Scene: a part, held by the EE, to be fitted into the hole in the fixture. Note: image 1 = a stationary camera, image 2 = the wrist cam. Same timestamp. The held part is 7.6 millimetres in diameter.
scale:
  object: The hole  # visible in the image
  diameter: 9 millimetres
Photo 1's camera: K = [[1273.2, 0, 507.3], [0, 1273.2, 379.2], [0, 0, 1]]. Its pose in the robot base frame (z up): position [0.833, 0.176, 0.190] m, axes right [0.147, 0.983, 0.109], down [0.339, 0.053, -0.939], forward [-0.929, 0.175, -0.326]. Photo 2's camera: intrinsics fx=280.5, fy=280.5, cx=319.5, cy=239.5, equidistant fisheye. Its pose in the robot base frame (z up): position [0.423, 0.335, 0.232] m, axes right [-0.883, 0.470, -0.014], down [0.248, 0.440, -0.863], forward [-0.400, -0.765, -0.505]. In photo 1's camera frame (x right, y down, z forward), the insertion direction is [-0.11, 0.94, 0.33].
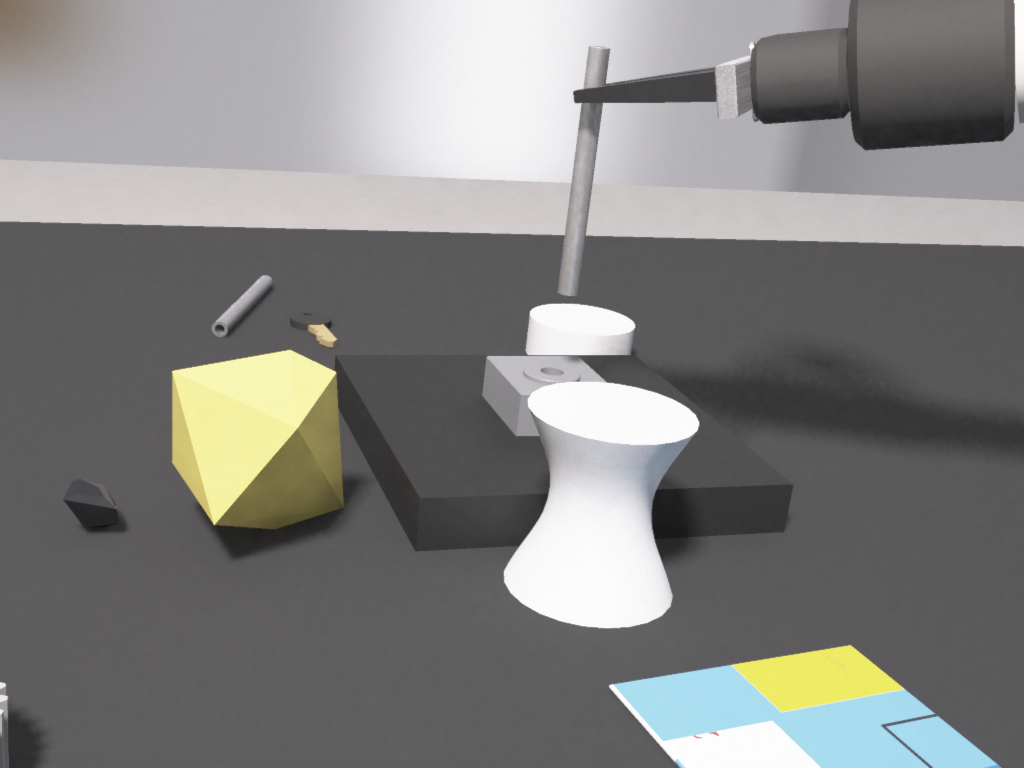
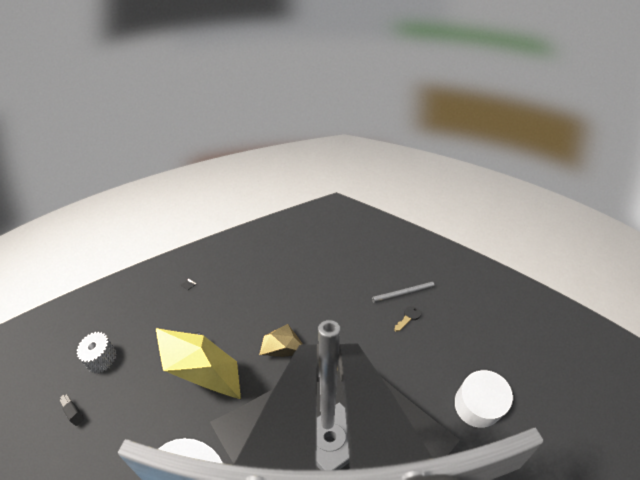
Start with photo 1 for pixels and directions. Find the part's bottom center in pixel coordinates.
(567, 293)
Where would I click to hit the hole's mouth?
(552, 371)
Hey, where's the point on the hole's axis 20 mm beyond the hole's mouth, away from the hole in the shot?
(558, 321)
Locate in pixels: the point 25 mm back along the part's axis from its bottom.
(576, 226)
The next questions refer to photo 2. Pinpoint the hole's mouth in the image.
(330, 436)
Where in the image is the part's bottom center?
(327, 423)
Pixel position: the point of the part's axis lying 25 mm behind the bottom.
(328, 406)
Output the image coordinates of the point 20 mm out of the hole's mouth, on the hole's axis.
(330, 426)
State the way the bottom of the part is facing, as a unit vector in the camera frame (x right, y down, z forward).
[0.01, 0.86, 0.51]
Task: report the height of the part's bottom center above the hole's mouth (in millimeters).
31.8
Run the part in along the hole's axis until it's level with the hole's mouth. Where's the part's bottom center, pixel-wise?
(327, 440)
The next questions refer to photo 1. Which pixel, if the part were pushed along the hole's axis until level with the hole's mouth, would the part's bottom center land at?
(557, 374)
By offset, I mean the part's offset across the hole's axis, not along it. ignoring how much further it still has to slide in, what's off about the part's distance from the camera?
it's too close
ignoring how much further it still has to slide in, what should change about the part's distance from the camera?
make it farther
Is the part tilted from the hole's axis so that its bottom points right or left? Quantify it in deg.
0°
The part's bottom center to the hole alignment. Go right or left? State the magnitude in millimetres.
2.1 mm left
